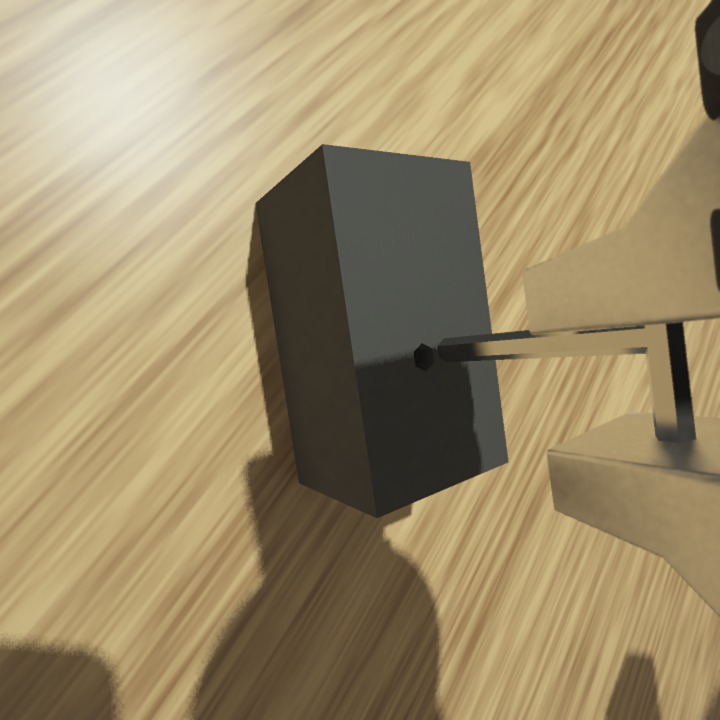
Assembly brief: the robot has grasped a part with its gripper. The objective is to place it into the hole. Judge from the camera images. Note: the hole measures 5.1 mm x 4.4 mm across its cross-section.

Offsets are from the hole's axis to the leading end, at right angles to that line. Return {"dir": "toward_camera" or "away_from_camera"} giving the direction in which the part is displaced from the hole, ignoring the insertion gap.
{"dir": "away_from_camera"}

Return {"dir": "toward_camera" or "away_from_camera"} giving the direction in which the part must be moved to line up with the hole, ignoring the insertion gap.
{"dir": "toward_camera"}

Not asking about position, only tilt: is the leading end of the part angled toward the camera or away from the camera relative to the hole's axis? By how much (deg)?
Toward, 2°

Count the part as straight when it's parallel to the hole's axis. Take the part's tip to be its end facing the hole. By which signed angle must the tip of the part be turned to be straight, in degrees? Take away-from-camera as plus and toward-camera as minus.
+2°

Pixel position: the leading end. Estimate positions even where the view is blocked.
(444, 350)

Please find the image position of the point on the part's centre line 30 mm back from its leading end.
(625, 337)

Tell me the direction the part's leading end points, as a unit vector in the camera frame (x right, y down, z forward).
[-0.58, 0.04, 0.81]

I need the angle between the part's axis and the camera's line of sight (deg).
46°

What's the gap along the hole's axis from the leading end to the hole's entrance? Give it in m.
0.0022 m

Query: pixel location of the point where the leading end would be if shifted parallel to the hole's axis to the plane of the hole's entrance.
(435, 350)

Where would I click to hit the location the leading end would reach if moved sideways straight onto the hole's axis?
(432, 356)
